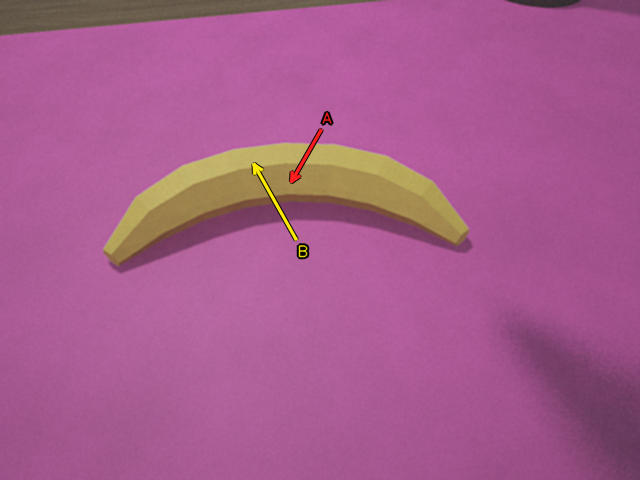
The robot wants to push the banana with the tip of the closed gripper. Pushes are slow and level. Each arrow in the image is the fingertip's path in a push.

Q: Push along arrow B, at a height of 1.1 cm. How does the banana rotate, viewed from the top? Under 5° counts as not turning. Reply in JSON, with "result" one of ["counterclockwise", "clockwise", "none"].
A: {"result": "clockwise"}
